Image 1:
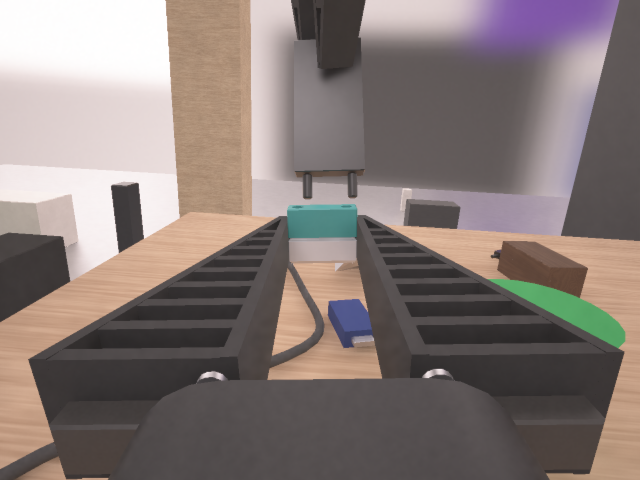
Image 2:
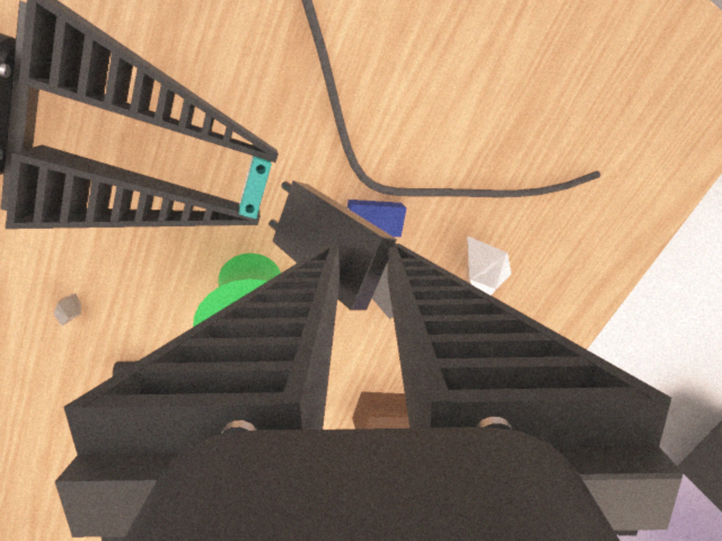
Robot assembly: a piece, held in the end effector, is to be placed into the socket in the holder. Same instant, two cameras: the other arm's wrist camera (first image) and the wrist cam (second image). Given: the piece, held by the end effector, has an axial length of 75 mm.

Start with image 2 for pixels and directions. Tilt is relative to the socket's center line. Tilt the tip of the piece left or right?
Right
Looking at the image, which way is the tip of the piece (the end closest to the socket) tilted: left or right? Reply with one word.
left
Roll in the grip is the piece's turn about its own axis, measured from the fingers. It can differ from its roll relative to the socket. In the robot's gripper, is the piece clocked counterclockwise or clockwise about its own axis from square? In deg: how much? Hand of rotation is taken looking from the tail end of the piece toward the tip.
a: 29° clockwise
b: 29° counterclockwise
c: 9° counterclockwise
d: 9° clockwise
a
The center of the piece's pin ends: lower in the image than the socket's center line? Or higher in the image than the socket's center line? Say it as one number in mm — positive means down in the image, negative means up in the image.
7.6
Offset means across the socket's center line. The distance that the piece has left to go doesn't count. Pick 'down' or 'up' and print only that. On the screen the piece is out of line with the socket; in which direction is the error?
down
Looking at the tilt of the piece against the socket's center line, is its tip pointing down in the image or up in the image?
Up
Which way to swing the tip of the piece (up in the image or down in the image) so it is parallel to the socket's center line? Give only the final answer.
Down
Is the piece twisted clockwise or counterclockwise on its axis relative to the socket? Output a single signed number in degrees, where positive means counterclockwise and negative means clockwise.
-2
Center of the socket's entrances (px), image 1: (322, 206)
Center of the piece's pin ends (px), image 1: (330, 198)
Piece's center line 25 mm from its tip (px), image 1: (329, 144)
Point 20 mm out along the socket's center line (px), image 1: (321, 157)
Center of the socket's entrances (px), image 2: (255, 189)
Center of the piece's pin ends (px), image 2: (278, 204)
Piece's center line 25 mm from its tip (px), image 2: (304, 223)
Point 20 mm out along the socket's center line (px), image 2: (256, 200)
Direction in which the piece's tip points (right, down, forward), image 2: [-0.61, -0.45, 0.65]
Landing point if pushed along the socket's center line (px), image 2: (277, 203)
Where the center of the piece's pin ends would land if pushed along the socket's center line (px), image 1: (330, 200)
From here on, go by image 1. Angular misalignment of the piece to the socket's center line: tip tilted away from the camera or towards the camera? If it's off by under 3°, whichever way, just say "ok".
Towards
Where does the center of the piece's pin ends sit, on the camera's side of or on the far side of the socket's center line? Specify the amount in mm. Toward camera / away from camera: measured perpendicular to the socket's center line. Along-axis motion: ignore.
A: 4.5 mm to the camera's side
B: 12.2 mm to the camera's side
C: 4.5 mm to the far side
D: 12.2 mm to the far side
D
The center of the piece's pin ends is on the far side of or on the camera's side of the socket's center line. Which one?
Far side
